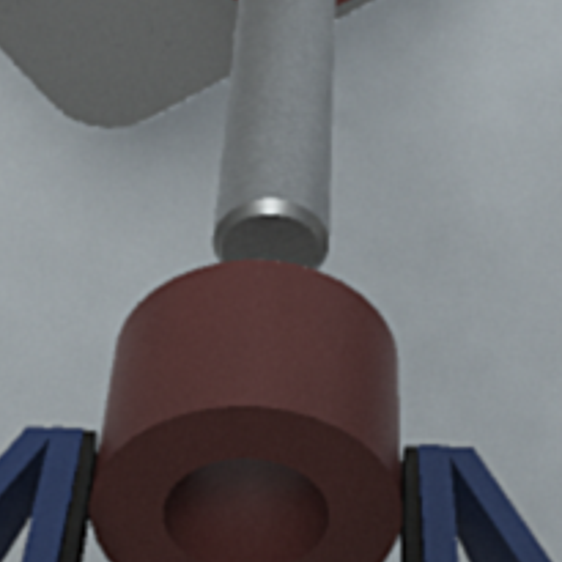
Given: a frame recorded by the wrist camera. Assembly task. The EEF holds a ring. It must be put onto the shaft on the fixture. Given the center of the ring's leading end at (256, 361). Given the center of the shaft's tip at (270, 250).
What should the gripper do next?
It's lined up and straight, so guide it straight on.
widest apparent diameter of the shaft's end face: 98 px
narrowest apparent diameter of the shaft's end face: 73 px
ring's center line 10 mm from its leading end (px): (247, 493)
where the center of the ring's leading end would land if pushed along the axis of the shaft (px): (264, 248)
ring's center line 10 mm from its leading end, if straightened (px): (247, 493)
